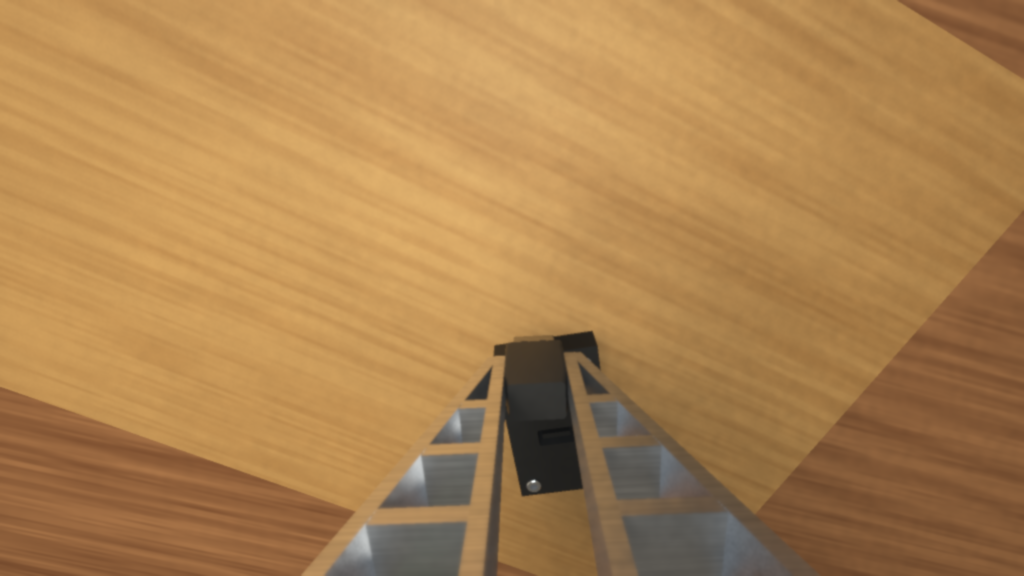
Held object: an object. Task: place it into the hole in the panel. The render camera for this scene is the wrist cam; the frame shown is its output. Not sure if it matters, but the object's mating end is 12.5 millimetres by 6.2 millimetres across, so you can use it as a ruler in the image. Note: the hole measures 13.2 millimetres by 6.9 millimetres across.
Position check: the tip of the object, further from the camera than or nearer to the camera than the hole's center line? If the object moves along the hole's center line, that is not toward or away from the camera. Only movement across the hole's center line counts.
nearer

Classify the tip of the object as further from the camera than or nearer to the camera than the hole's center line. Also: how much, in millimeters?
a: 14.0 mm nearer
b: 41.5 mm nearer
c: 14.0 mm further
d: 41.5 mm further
b

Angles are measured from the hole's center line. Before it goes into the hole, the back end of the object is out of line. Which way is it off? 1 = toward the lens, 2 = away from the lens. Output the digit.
1

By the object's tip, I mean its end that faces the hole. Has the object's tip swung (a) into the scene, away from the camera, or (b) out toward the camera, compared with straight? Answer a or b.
a

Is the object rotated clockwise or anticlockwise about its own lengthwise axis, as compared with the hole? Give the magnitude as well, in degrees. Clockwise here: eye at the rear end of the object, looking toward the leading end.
clockwise, 6°
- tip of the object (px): (533, 344)
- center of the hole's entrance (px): (556, 436)
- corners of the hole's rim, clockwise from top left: (536, 430), (573, 425), (576, 441), (539, 446)
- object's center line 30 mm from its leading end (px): (536, 395)
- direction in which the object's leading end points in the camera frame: [0.02, -0.31, 0.95]
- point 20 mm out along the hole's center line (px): (561, 477)
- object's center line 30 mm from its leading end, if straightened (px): (537, 400)
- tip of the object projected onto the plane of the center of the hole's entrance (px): (533, 334)
